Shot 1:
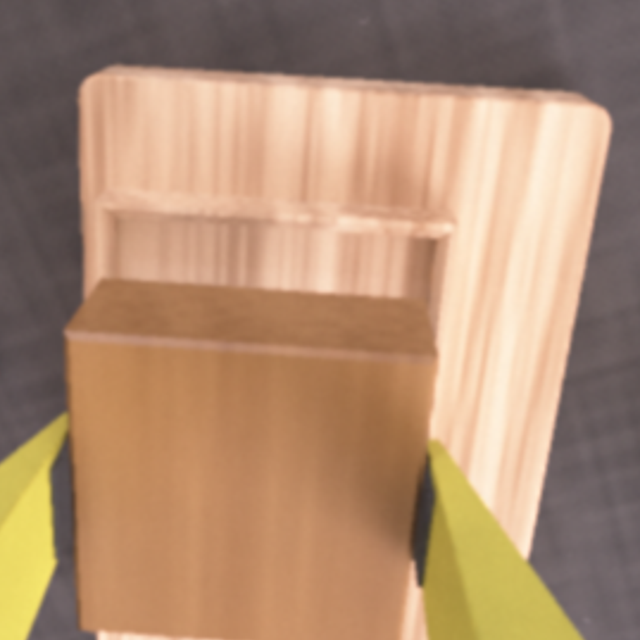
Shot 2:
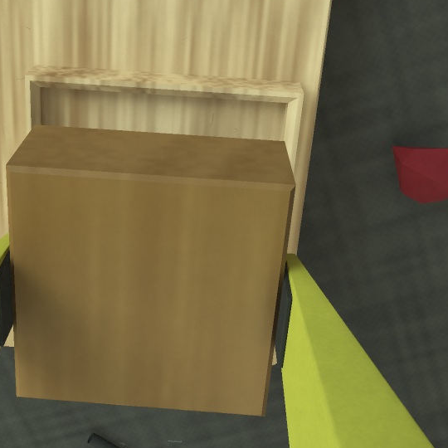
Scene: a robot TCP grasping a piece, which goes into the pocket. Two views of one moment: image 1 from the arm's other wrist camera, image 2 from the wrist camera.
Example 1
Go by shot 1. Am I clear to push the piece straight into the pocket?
Yes. It's lined up and straight, so slide it straight in.
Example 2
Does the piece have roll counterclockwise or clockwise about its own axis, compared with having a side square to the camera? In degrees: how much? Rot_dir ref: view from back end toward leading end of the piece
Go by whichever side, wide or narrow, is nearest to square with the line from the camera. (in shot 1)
6.0° counterclockwise
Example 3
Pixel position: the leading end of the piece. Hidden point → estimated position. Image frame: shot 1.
x=256, y=429
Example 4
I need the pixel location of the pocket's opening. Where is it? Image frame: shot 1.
x=267, y=379
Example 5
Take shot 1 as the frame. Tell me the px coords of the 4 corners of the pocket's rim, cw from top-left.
x=112, y=219, x=439, y=240, x=403, y=520, x=118, y=498
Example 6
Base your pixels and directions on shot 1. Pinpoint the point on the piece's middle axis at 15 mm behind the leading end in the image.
x=249, y=471
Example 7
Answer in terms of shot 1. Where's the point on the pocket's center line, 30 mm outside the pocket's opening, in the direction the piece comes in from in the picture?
x=255, y=451
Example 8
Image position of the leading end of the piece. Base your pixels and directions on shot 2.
x=154, y=242
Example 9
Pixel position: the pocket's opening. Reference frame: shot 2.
x=157, y=211
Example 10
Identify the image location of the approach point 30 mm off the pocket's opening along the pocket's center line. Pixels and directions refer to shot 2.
x=147, y=267
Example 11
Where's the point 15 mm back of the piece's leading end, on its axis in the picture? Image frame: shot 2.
x=148, y=273
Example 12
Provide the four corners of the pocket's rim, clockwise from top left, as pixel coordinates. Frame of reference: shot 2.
x=38, y=89, x=288, y=105, x=262, y=319, x=43, y=302
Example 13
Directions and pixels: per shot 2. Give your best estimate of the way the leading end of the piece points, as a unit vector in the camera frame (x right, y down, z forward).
[0.06, -0.42, 0.91]
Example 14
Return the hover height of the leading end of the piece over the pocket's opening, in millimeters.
19.7
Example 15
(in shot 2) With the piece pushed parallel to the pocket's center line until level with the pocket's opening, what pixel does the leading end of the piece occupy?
x=160, y=207
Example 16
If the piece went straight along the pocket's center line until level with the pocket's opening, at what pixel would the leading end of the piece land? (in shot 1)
x=263, y=384
